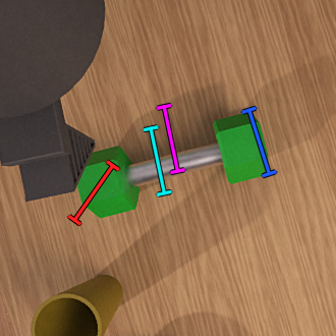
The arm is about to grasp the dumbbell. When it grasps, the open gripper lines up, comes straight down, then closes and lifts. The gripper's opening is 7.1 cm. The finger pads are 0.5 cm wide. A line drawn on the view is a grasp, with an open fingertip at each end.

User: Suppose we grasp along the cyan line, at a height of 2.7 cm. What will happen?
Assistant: It swings in the fingers, since they grip too far from its center of mass.
